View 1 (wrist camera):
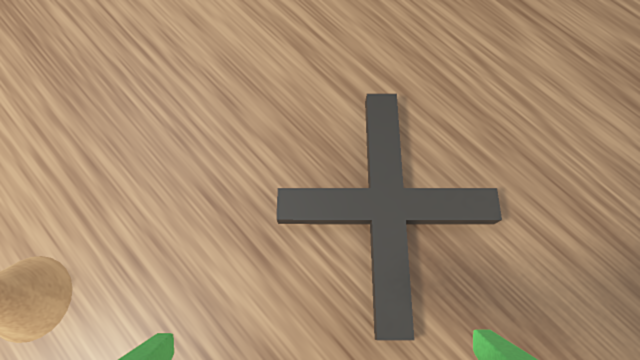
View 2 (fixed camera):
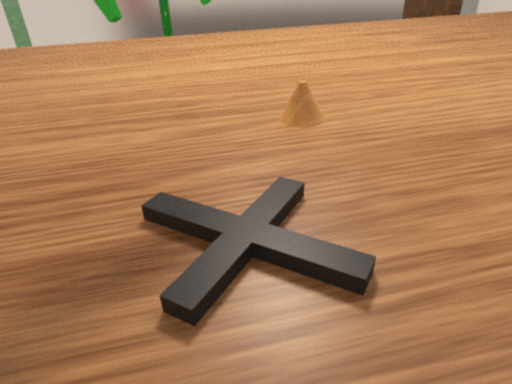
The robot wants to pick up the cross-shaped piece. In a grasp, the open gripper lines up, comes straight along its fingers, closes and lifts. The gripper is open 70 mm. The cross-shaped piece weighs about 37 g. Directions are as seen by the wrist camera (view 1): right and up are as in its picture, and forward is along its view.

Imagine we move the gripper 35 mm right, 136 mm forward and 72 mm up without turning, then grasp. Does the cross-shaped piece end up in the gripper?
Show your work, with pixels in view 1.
Open fingertips: (321, 122) and (442, 120)
Their height above the table: 5 mm
Way in: clear.
The fingers overlap it by 7 mm from their tips.
Width at the pads: 16 mm
Once gripped, the pads press on it head-on.
Weight: about 37 g
Center of mass: (386, 206)
The pads can hold that.
Answer: Yes.

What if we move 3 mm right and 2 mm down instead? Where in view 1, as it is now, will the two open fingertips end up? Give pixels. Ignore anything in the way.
(185, 351) and (484, 347)

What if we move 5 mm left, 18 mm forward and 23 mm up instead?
(180, 236) and (431, 233)

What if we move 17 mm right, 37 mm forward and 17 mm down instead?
(266, 349) and (479, 346)

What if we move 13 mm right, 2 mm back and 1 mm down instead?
(225, 351) and (531, 347)

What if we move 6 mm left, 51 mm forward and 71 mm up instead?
(209, 89) and (402, 87)

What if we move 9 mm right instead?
(213, 343) and (512, 340)

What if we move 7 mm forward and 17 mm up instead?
(184, 264) and (462, 261)
